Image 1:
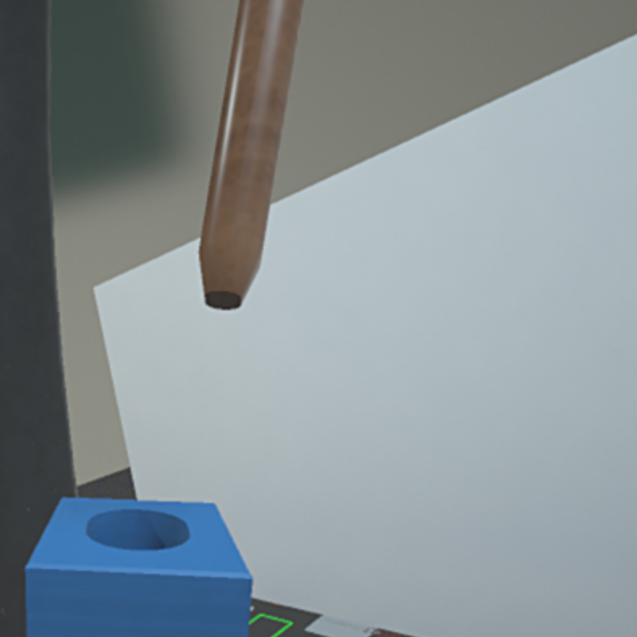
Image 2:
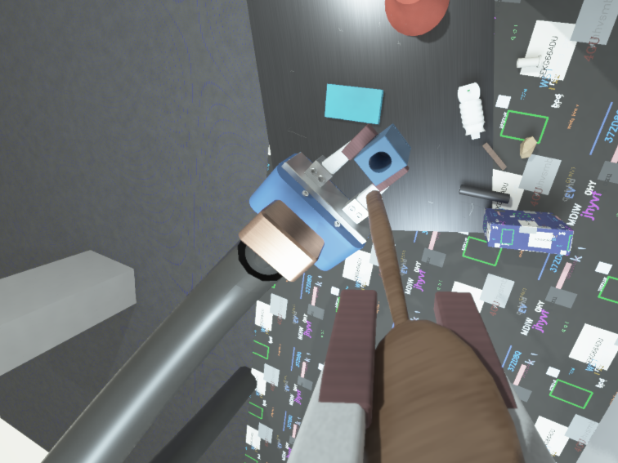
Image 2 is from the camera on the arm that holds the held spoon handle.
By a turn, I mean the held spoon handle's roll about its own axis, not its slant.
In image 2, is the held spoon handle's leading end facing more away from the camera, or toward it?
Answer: away
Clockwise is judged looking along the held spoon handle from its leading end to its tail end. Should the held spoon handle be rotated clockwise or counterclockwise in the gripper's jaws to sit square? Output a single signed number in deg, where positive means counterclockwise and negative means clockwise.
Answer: 27
